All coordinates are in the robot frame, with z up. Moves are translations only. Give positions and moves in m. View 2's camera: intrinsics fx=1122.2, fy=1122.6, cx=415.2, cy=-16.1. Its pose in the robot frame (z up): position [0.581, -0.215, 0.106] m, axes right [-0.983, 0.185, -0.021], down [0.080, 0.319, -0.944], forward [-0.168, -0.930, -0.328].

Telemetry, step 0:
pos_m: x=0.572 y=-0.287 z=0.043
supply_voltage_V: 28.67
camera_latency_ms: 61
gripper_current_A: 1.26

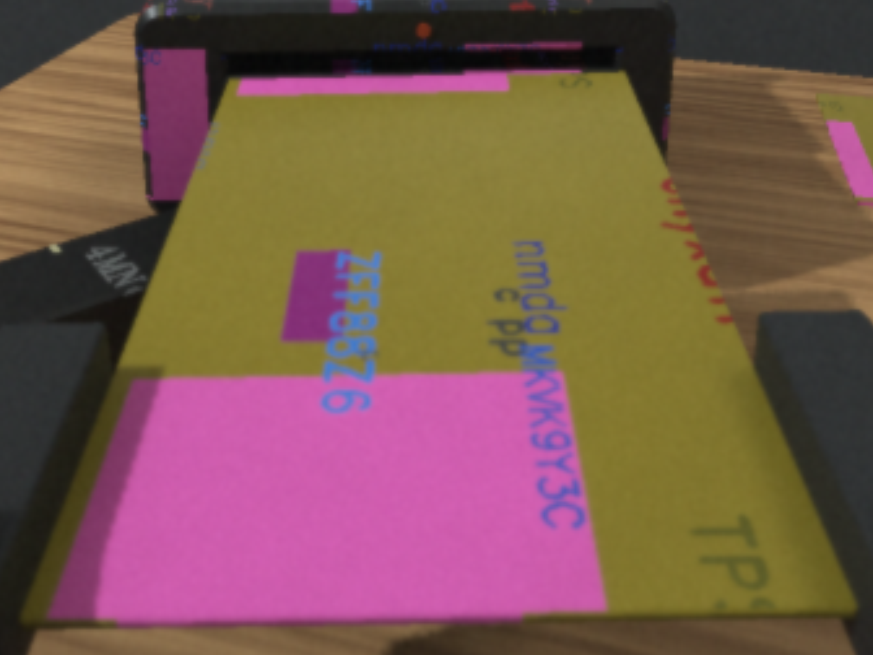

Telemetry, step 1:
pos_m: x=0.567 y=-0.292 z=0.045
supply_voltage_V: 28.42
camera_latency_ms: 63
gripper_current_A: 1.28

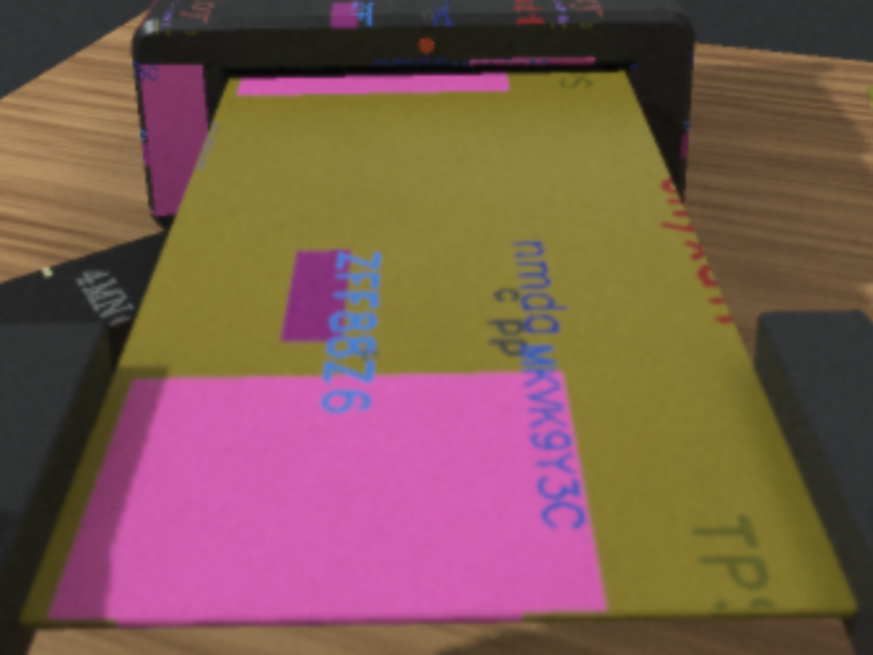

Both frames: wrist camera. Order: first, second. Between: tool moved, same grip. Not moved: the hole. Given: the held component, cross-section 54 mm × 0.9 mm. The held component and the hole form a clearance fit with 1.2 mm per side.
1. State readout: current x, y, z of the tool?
x=0.567 y=-0.292 z=0.045
